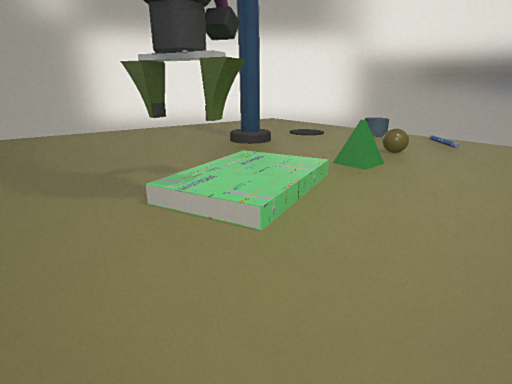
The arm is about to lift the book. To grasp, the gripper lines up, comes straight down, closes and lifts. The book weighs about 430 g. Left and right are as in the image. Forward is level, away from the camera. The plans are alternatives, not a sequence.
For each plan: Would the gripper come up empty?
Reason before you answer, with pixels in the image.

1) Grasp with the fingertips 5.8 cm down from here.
Open fingertips: (166, 172) and (213, 179)
Their height above the table: 2.5 cm
Way in: clear.
Between the pads: nothing. They close 0.4 cm short of it.
Answer: Yes.

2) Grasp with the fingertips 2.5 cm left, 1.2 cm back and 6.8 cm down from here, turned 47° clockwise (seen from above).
Open fingertips: (161, 180) and (163, 198)
Their height above the table: 1.5 cm
Way in: clear.
The fingers overlap it by 0.6 cm from their tips.
They meet a corner or a slope.
That's too steep for friction to hold.
Answer: Yes.
